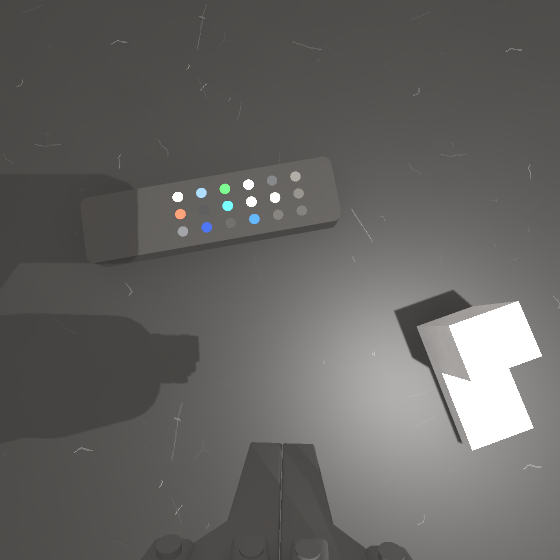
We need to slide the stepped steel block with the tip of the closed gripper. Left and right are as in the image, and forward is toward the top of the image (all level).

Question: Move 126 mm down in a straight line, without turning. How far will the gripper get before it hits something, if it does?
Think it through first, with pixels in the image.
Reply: Path of the gripper's tip: (281, 466) to (283, 393)
Height above the table: 152 mm to 26 mm
Nothing is in the way.
Answer: All the way
